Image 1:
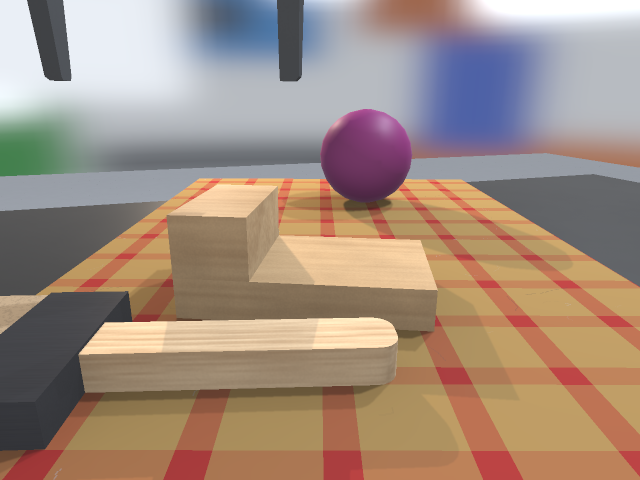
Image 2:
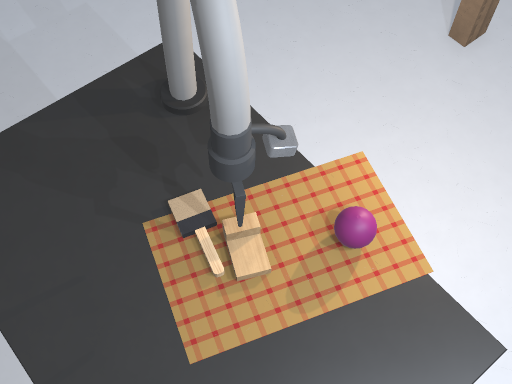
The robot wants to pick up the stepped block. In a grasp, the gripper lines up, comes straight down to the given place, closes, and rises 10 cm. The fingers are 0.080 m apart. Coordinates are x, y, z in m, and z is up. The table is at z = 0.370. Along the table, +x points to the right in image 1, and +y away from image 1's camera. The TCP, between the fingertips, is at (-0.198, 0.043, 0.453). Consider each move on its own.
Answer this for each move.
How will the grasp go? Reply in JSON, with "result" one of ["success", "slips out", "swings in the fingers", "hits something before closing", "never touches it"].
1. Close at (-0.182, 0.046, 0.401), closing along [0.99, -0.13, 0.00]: {"result": "success"}
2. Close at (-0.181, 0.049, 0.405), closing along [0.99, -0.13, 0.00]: {"result": "success"}
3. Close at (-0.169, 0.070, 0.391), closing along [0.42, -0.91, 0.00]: {"result": "slips out"}
